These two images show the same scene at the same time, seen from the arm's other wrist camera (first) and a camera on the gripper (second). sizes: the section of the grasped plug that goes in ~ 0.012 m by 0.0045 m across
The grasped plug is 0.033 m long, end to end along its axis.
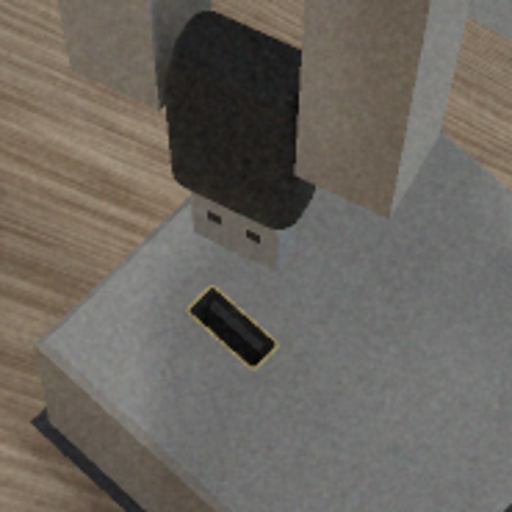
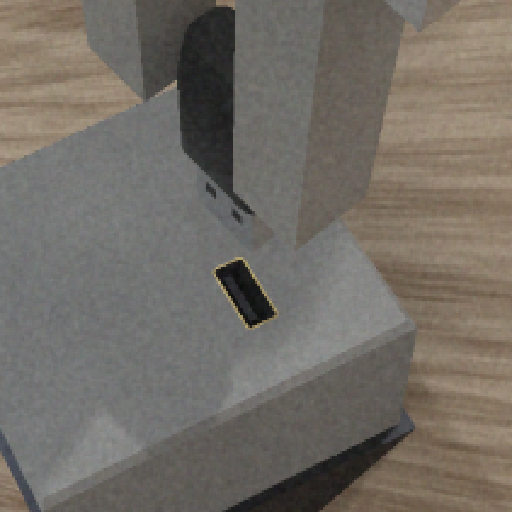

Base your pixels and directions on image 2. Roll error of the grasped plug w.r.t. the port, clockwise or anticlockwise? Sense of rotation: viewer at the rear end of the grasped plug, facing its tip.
Anticlockwise

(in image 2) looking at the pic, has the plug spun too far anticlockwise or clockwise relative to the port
anticlockwise

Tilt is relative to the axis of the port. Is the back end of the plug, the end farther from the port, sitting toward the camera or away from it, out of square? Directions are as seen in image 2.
Toward the camera

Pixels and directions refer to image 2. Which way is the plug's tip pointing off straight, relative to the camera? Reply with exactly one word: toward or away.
away

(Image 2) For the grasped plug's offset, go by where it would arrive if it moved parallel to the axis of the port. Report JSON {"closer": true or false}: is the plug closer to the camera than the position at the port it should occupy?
{"closer": true}
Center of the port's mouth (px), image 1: (232, 327)
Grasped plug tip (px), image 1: (243, 239)
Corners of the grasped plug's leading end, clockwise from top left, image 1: (210, 204), (294, 245), (277, 273), (192, 232)
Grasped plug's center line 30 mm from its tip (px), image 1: (242, 76)
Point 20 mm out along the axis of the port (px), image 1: (244, 261)
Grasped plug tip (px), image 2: (235, 217)
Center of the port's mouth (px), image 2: (245, 292)
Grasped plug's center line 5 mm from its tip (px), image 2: (236, 196)
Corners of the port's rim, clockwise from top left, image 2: (213, 271), (240, 258), (277, 315), (249, 328)
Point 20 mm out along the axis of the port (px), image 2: (239, 212)
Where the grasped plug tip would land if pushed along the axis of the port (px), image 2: (241, 304)
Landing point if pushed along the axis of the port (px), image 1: (230, 313)
